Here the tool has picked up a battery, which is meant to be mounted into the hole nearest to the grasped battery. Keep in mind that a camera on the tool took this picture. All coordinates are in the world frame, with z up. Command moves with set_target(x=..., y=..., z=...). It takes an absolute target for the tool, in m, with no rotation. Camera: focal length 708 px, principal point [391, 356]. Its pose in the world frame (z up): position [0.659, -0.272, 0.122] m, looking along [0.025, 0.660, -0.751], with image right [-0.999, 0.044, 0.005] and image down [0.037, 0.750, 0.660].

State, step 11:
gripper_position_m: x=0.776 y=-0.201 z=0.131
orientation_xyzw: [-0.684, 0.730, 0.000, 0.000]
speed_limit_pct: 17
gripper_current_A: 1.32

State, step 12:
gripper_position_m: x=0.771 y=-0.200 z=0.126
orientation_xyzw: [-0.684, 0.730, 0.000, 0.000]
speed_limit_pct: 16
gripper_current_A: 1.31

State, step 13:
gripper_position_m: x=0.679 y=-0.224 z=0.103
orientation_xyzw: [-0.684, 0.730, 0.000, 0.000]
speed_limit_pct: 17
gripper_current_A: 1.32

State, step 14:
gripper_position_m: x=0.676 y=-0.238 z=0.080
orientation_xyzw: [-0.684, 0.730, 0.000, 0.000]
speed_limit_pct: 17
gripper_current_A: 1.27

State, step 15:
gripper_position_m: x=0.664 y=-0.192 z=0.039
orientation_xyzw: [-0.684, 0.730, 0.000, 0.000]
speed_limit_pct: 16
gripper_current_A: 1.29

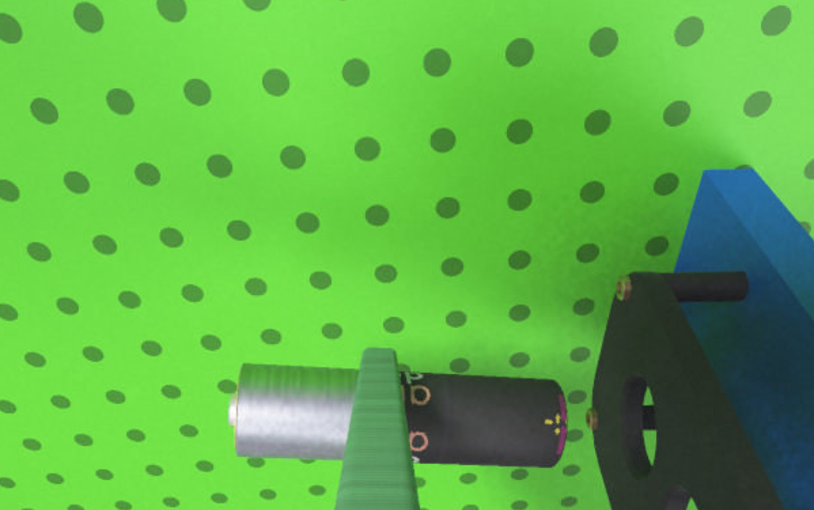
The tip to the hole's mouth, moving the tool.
set_target(x=0.650, y=-0.191, z=0.040)

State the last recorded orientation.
[-0.684, 0.730, 0.000, 0.000]

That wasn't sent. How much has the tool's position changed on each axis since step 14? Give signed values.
x=-0.012 y=0.046 z=-0.041
